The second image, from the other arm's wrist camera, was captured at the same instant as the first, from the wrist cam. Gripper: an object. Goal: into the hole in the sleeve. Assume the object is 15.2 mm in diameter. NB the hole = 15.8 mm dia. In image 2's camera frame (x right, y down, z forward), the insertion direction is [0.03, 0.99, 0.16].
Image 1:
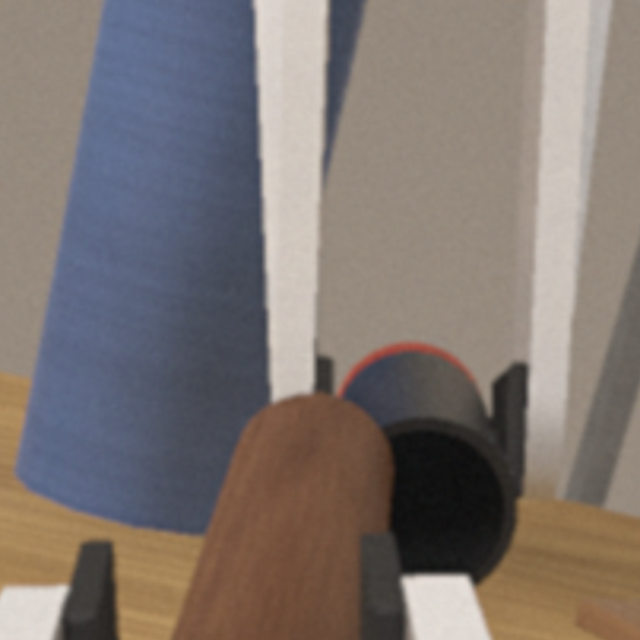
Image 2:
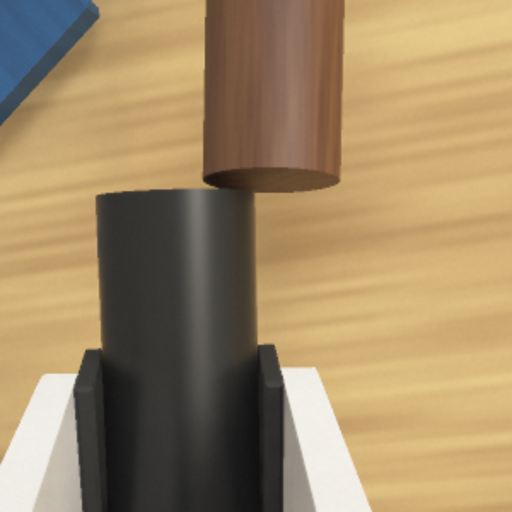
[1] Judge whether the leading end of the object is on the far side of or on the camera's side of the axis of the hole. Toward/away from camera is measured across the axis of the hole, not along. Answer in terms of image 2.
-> Camera's side
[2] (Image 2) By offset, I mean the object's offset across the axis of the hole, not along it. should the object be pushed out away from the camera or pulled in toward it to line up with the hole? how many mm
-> pushed out away from the camera, 3.5 mm
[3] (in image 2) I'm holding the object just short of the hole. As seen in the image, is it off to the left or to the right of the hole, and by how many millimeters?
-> To the right, 10.8 mm
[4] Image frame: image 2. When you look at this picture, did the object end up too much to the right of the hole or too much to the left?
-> right
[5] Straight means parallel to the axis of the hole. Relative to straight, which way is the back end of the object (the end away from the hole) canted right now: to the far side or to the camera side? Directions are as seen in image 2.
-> Far side
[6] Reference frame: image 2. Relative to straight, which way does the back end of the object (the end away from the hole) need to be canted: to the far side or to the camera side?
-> Camera side
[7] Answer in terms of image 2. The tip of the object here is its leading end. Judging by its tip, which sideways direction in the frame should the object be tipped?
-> Right
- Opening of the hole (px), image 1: (423, 511)
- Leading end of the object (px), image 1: (312, 470)
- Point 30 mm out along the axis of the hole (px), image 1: (435, 592)
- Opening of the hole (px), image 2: (175, 194)
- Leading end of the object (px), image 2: (271, 180)
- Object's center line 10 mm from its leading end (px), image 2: (273, 89)
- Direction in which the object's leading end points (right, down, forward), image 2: [-0.02, 1.00, 0.05]
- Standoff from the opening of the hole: 1.0 mm
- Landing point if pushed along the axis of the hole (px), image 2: (271, 189)
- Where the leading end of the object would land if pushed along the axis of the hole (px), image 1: (313, 468)
